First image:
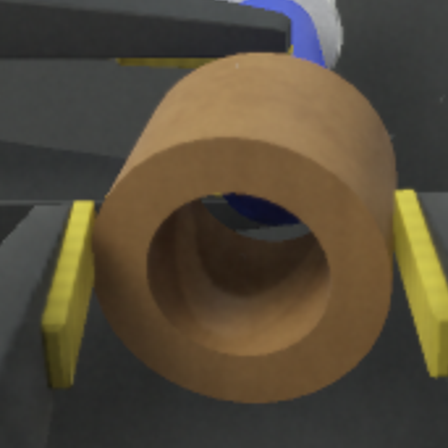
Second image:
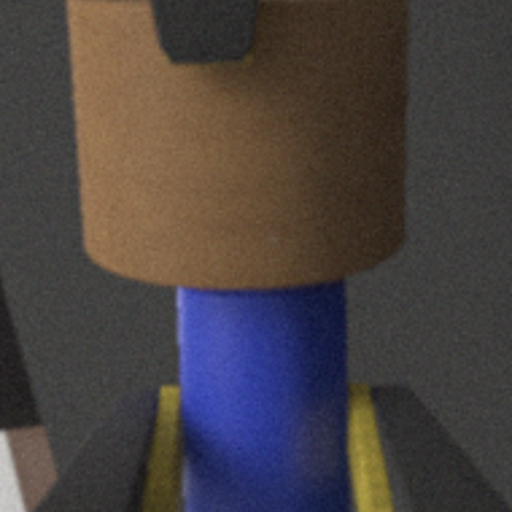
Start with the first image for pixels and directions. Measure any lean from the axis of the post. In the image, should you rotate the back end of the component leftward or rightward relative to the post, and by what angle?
Rightward, 10°
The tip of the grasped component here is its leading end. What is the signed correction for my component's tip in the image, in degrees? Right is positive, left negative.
-10°
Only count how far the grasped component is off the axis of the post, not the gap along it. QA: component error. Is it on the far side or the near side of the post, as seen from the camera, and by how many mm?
Near side, 1.5 mm
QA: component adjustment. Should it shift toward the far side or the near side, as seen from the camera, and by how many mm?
Far side, 1.5 mm
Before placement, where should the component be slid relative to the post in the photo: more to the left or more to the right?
It should be slid more to the right.
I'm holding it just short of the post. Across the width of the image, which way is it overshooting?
To the left.
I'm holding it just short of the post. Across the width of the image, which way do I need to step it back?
To the right.
